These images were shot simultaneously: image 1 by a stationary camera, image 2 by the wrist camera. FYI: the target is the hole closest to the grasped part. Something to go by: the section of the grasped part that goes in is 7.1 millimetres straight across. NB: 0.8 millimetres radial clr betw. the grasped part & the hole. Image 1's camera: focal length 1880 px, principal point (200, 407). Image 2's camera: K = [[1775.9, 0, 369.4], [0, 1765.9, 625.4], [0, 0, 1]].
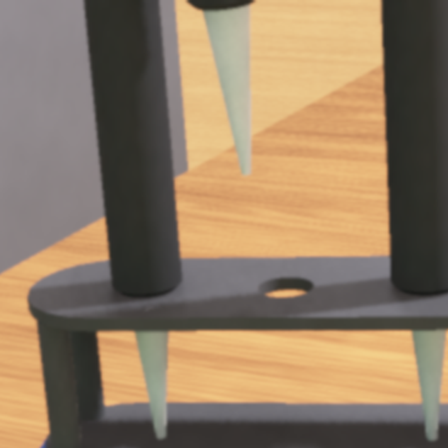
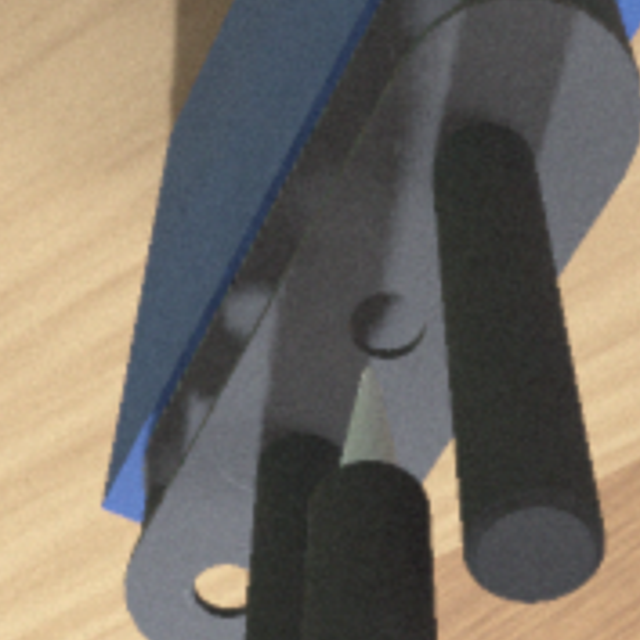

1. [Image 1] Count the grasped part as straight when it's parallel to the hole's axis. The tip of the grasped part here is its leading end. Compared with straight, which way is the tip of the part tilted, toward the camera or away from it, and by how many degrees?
Away from the camera, 2°
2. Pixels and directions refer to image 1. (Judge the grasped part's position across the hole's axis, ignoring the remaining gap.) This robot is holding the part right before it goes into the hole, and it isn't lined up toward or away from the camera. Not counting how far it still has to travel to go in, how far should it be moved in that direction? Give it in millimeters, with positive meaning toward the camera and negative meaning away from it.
-4 mm
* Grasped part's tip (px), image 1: (246, 173)
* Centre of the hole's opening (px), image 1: (285, 286)
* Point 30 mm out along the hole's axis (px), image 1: (274, 97)
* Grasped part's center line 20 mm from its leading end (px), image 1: (230, 42)
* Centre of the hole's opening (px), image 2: (387, 326)
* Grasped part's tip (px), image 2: (369, 373)
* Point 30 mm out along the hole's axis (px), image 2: (392, 475)
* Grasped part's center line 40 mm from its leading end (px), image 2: (369, 595)
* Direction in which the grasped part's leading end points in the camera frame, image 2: [0.00, -0.59, 0.81]
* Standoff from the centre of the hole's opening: 0.020 m
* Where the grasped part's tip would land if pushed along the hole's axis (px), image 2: (368, 281)
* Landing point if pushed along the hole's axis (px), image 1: (254, 297)
